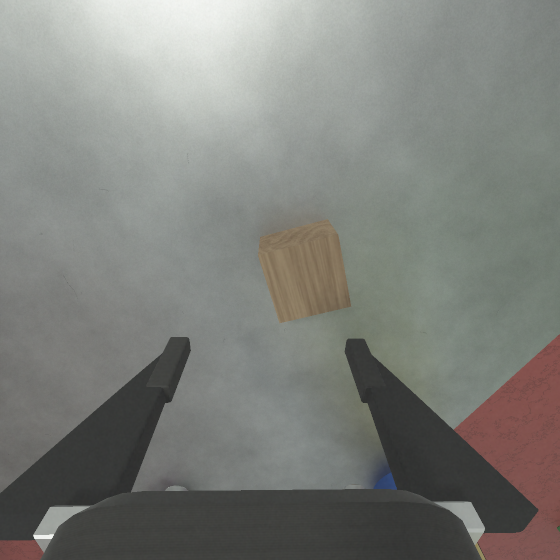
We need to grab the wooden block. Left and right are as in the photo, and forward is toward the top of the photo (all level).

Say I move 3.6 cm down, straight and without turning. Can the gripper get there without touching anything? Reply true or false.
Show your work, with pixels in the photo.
Path of the gripper's tip: (268, 344) to (269, 304)
Height above the table: 8.5 cm to 4.9 cm
Nothing is in the way.
Answer: true
